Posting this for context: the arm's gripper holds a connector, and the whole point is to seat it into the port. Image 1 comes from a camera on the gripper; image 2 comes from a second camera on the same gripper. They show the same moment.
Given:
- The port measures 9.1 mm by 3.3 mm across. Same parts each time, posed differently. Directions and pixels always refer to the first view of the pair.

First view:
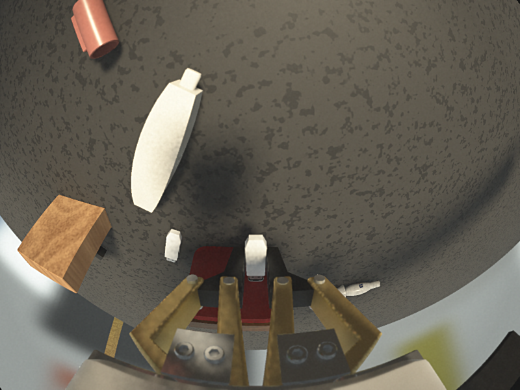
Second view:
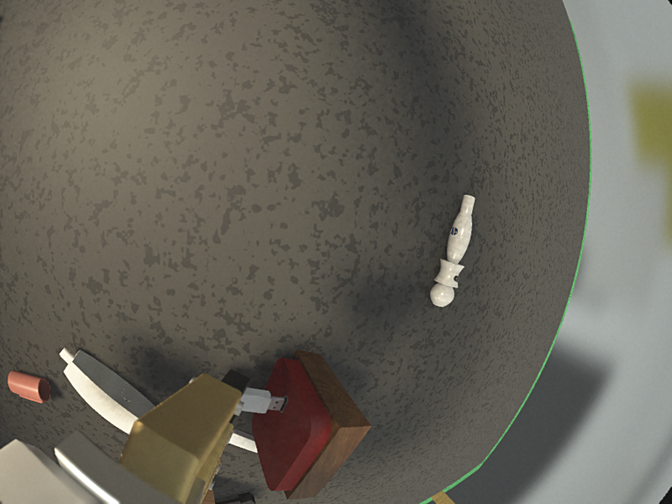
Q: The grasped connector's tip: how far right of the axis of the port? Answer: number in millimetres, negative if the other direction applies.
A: 0
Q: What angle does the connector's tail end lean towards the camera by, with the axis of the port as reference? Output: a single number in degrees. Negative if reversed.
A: 0
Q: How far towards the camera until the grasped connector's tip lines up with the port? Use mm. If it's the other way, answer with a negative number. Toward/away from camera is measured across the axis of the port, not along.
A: 0
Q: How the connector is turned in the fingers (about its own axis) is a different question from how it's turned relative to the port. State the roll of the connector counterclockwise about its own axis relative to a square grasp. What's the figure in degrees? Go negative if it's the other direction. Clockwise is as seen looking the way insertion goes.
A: 0
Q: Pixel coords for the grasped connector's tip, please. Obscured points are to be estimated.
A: (255, 277)
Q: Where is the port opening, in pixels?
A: (255, 278)
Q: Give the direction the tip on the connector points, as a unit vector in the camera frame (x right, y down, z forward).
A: [0.00, 0.80, 0.60]

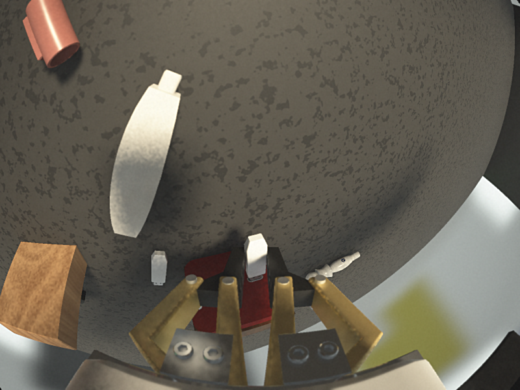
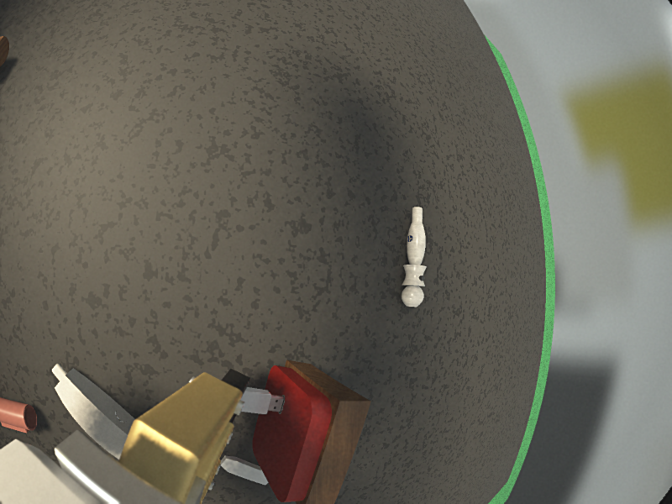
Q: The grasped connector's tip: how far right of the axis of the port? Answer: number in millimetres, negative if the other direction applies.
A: 0
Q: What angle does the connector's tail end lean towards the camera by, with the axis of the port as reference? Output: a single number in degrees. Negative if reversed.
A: 0
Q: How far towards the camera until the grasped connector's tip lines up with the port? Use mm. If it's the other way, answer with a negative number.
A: 0
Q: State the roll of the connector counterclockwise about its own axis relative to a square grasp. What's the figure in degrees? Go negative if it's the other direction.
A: 19
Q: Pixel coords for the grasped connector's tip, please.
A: (255, 277)
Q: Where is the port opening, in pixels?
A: (255, 277)
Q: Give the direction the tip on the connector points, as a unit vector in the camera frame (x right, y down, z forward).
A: [0.00, 0.80, 0.60]

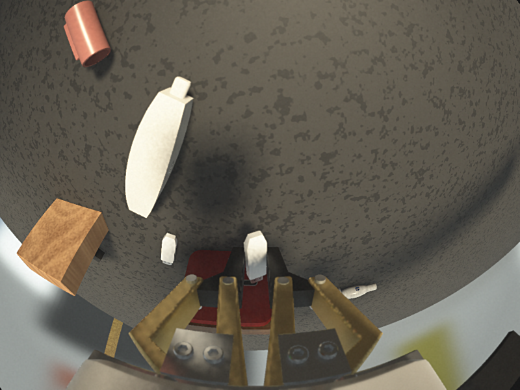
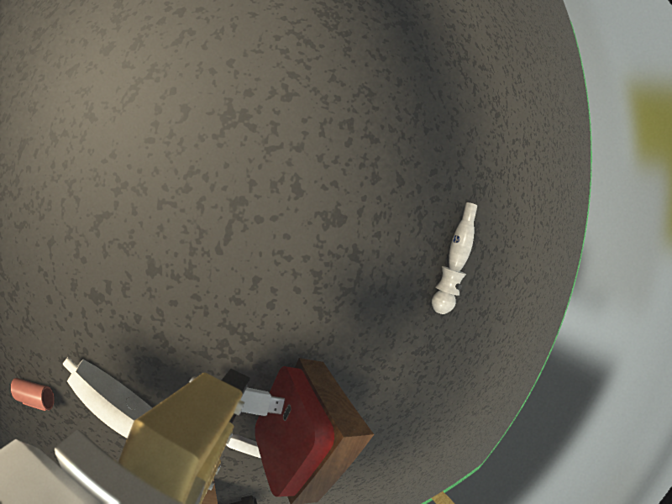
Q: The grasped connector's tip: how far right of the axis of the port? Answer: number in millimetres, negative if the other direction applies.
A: 5
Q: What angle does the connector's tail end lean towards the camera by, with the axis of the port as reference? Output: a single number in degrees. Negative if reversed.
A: -5
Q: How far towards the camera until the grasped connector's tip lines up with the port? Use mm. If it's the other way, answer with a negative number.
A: 0
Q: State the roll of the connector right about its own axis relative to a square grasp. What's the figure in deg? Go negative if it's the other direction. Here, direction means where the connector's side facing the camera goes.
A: 24
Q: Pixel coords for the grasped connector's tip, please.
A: (256, 280)
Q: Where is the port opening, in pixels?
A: (249, 282)
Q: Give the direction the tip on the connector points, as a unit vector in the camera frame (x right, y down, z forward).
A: [0.02, 0.85, 0.53]

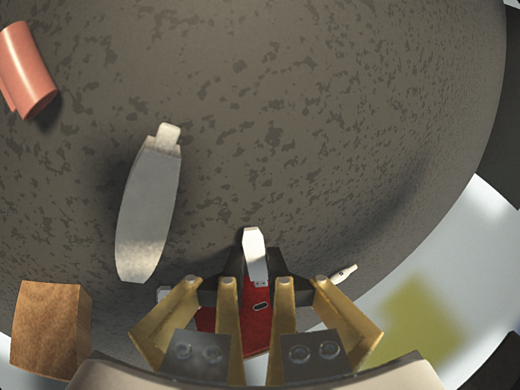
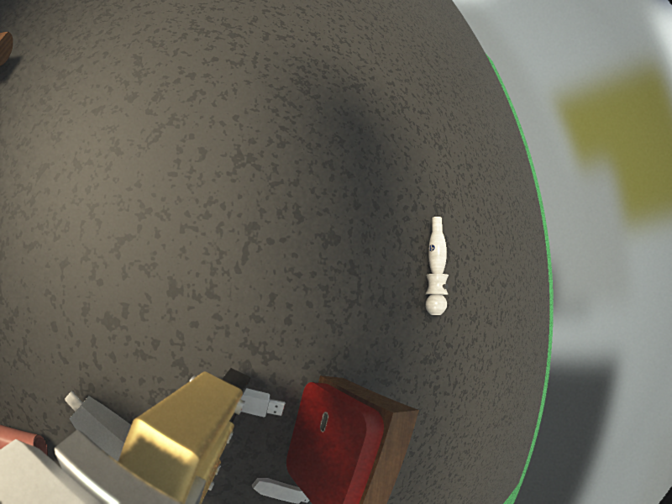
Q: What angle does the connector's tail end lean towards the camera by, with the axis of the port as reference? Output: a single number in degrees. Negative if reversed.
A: -17
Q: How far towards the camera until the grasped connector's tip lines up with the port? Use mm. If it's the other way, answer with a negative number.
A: 7
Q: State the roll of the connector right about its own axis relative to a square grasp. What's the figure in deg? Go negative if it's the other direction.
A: -1
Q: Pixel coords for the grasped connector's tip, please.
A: (261, 285)
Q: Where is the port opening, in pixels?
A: (260, 306)
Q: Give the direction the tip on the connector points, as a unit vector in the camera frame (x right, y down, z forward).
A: [0.14, 0.93, 0.33]
